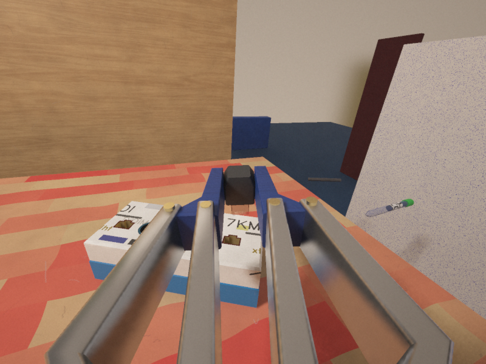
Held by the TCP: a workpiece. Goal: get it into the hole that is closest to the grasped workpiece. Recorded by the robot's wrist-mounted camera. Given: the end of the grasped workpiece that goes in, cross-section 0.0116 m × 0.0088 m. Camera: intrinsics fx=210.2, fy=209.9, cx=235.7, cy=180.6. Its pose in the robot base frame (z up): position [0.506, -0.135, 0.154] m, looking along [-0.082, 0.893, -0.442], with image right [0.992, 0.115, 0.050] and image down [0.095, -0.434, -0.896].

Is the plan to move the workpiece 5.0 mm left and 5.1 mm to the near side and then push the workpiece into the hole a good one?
No. That move goes the wrong way. Swing the workpiece's rear end 4° right and 19° to the far side, pivoting on its tip. Roll it 10° clockwise, as seen from its rear end. Shift the workpiece 5.0 mm left and 5.1 mm to the far side. Then slide it straight in.
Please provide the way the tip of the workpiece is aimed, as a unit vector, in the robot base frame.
[0.05, 0.33, -0.94]
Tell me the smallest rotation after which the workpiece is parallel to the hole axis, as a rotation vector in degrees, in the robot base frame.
[-19, 3, 0]
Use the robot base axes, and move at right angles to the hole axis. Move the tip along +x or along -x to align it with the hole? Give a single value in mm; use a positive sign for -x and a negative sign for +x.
+5.4
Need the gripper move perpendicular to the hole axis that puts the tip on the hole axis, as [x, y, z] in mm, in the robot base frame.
[-5.4, 4.7, 0.0]
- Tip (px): (240, 210)
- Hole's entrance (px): (231, 240)
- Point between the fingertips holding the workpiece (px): (239, 181)
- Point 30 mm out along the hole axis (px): (233, 208)
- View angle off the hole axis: 48°
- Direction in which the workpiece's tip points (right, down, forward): [0.04, 0.70, 0.71]
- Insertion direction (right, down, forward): [-0.05, 0.90, 0.44]
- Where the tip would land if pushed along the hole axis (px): (237, 245)
